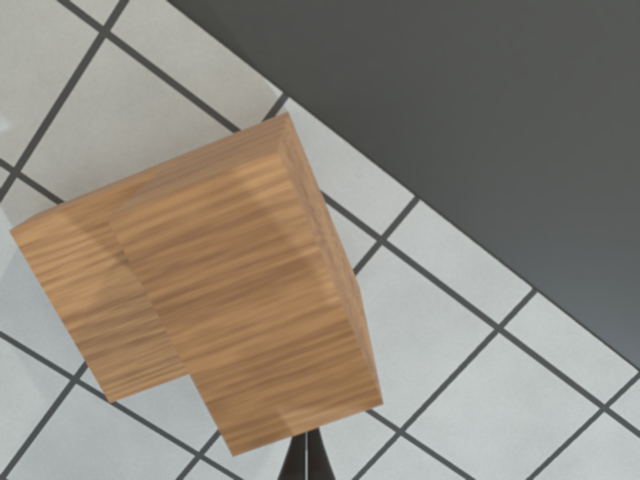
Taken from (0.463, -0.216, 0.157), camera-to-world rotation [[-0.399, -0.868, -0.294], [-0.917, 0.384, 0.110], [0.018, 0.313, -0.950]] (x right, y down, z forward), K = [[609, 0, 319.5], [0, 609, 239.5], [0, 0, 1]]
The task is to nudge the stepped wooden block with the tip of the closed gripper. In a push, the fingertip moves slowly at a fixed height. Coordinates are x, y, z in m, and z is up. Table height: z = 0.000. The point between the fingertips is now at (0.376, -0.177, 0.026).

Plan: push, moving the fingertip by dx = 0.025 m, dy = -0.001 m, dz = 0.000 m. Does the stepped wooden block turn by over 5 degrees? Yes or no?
No

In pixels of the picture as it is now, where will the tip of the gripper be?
(266, 350)
